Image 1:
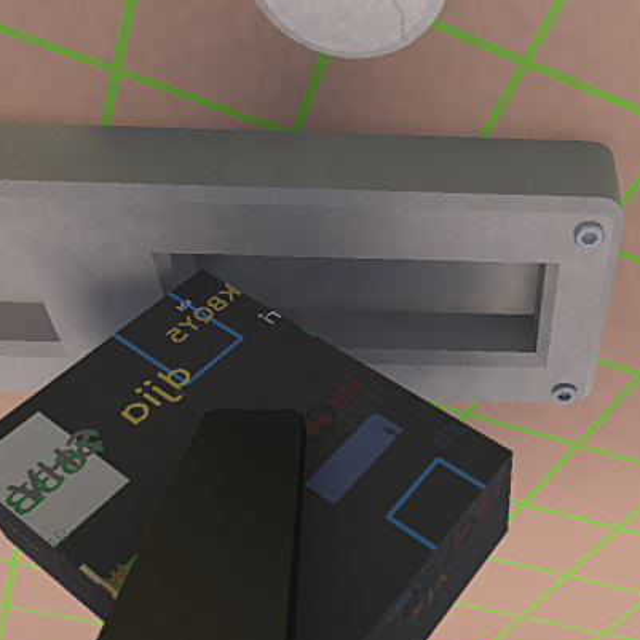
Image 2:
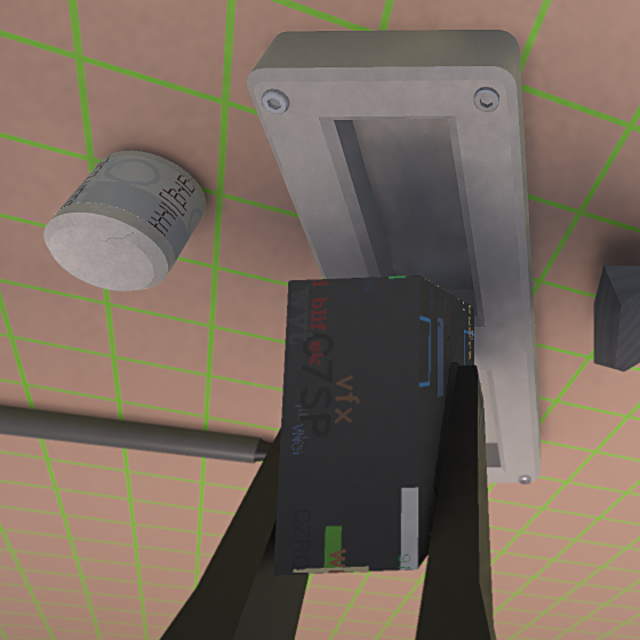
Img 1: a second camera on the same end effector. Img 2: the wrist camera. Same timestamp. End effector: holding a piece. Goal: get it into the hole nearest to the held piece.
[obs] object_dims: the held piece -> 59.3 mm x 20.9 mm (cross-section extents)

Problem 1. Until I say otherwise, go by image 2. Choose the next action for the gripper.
Tilt the piece's tail end 12° left and 33° to the near side, pivoting on its leading end. Then guide it straight in.
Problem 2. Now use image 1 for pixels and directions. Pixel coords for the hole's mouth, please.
x=362, y=314
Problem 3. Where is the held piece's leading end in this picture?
x=350, y=395
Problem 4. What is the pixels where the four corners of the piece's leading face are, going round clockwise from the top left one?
x=202, y=268, x=513, y=451, x=508, y=530, x=227, y=353
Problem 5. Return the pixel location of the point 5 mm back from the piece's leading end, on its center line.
x=328, y=417
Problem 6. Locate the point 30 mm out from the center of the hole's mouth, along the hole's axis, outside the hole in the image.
x=340, y=466
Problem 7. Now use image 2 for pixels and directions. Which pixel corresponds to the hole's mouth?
x=415, y=238
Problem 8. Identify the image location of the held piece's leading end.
x=402, y=296
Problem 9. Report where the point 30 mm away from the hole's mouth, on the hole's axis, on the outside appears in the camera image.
x=389, y=348
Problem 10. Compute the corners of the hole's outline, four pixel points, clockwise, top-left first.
x=331, y=125, x=446, y=124, x=477, y=322, x=391, y=323
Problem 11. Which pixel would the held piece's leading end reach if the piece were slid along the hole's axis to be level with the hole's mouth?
x=415, y=238
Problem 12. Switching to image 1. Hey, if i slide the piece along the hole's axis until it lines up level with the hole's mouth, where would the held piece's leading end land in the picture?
x=361, y=314
